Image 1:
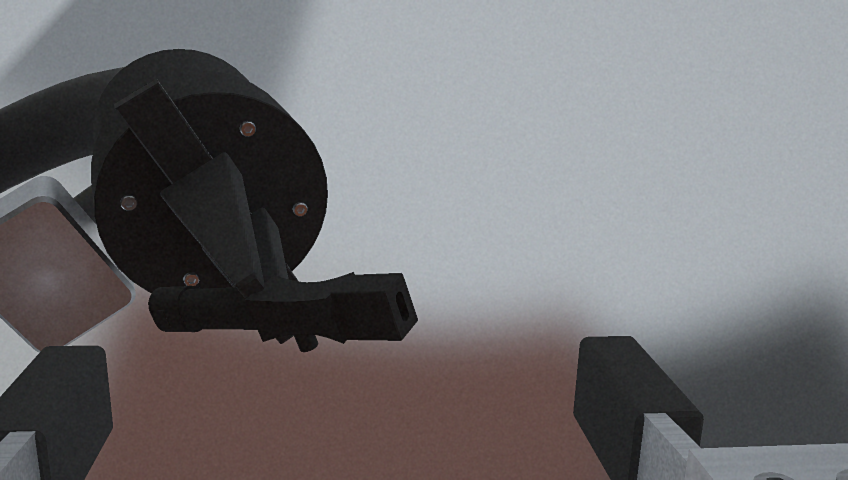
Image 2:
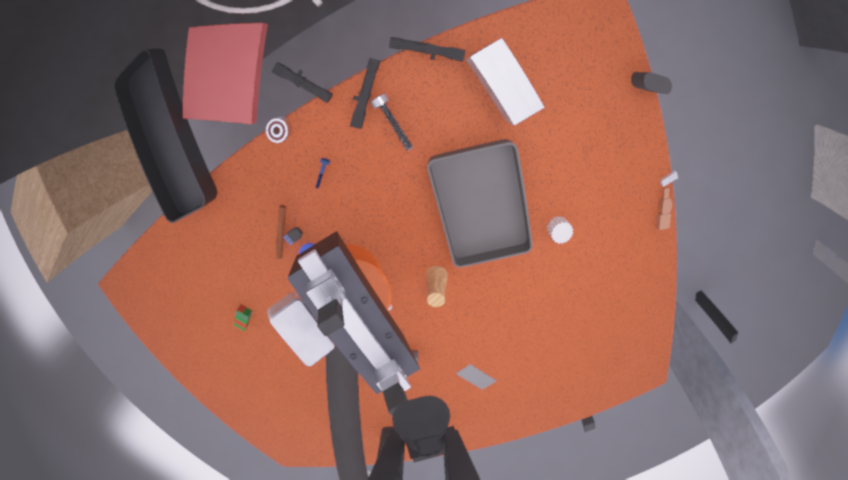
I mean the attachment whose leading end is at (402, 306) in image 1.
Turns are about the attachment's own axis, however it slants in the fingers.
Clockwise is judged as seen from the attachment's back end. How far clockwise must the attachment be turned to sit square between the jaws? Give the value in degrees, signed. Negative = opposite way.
16
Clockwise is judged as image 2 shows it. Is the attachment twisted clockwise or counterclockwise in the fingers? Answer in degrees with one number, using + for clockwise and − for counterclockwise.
-16
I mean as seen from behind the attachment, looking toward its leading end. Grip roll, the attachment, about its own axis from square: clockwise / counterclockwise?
counterclockwise
